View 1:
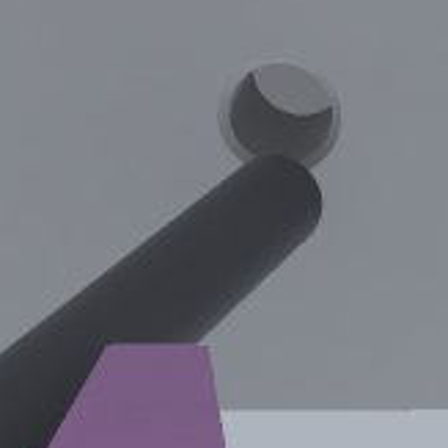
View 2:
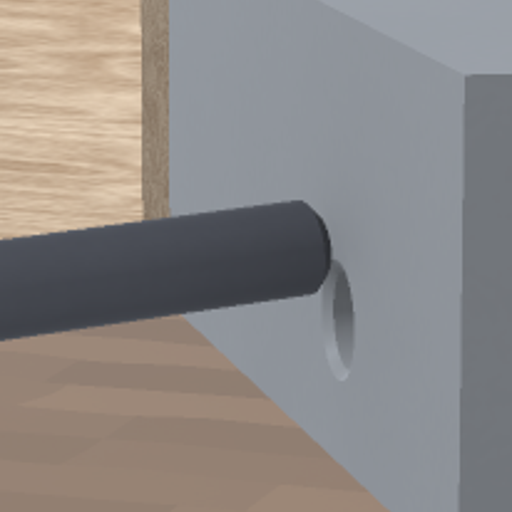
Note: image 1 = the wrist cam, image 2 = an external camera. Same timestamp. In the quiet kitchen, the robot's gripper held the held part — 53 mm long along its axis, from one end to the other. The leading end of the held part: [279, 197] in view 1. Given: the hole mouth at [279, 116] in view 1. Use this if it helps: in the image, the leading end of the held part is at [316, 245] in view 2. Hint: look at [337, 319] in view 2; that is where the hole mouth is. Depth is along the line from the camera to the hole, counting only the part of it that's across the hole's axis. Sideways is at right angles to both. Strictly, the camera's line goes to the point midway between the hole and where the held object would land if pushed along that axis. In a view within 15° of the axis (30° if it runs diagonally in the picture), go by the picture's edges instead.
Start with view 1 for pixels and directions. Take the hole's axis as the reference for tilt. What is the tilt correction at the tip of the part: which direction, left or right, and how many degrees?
Left, 10°
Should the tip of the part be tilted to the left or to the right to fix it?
The tip should be tilted to the left.
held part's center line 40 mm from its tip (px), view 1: [37, 407]
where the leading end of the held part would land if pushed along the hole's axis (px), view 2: [338, 244]
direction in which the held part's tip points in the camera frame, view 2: [0.84, -0.14, 0.53]
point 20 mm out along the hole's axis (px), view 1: [237, 211]
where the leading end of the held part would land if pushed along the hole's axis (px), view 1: [282, 191]
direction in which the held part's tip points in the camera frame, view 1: [0.19, -0.24, 0.95]
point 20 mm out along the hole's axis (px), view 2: [35, 337]
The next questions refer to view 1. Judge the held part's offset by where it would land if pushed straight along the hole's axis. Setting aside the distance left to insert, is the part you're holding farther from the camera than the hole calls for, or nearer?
Farther
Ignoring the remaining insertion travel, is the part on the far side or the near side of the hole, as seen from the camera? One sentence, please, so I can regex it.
It is on the far side.
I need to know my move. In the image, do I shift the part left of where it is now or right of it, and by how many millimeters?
Left of it, 2 mm
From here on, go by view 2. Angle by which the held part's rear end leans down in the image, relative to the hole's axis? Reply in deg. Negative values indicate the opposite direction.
+5
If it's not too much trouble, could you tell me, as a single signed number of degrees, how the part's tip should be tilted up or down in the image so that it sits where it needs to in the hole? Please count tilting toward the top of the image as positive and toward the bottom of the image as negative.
-5°
